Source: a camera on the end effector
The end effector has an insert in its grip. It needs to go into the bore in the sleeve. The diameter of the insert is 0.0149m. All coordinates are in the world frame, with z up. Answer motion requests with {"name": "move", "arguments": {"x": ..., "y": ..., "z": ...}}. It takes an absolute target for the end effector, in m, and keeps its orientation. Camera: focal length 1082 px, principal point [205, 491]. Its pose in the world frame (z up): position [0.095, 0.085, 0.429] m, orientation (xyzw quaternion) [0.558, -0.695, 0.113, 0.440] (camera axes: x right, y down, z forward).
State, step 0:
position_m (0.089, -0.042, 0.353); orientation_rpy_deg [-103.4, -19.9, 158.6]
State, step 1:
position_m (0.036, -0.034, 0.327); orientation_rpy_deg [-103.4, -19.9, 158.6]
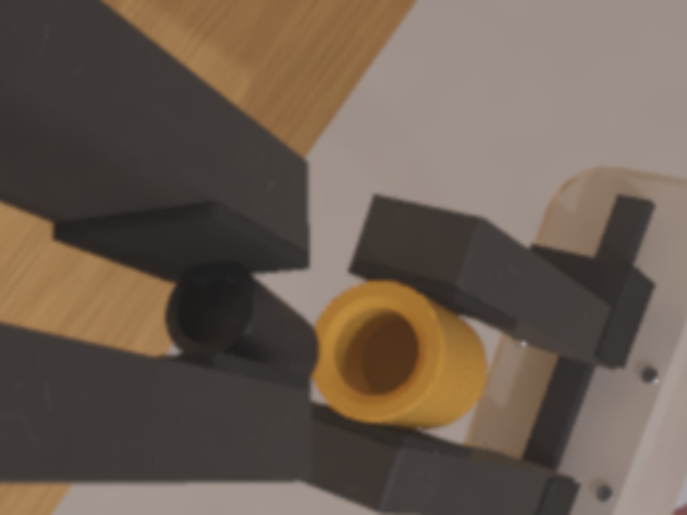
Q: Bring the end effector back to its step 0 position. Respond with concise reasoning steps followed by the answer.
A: Now at (0.036, -0.034, 0.327)
Move by (0.053, -0.008, 0.026)
x: 0.036 + 0.053 = 0.089
y: -0.034 - 0.008 = -0.042
z: 0.327 + 0.026 = 0.353
=> {"name": "move", "arguments": {"x": 0.089, "y": -0.042, "z": 0.353}}

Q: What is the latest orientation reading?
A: [-103.4, -19.9, 158.6]

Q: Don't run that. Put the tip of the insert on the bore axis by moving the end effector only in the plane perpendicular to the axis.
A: {"name": "move", "arguments": {"x": 0.041, "y": -0.037, "z": 0.332}}
